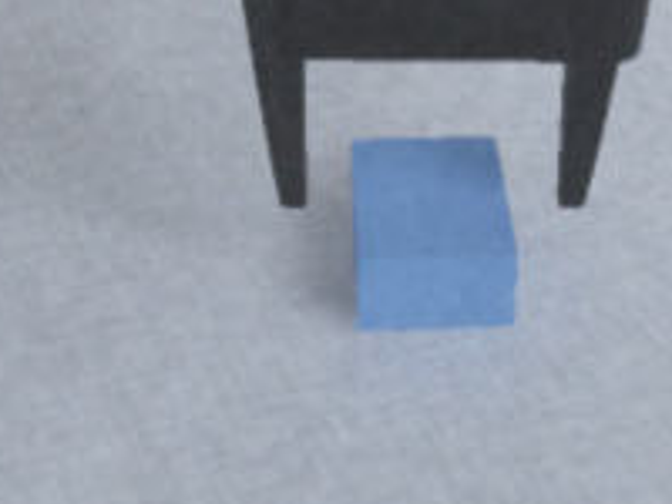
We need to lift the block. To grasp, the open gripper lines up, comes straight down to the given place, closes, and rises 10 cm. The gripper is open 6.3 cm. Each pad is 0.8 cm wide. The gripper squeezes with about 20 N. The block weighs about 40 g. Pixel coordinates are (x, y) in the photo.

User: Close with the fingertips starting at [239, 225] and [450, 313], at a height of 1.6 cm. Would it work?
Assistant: No
